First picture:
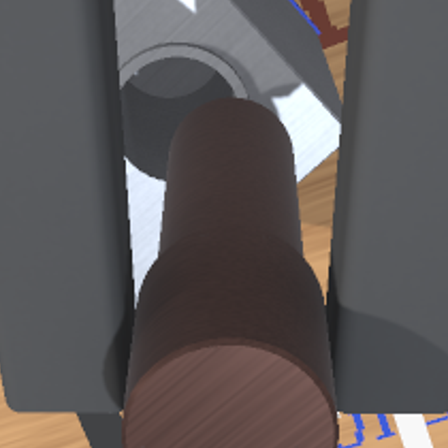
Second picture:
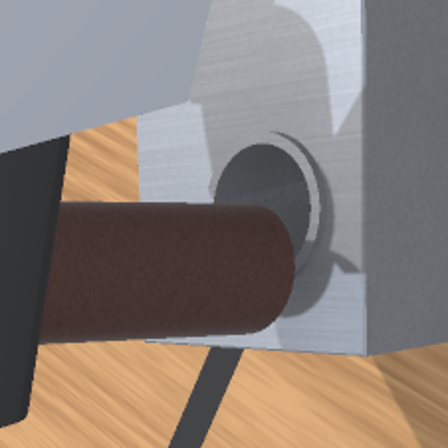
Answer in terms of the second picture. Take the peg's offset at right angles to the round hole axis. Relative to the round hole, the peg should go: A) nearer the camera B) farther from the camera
B
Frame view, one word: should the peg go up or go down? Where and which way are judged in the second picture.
up
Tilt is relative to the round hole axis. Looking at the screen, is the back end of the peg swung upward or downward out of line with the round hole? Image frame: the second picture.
upward
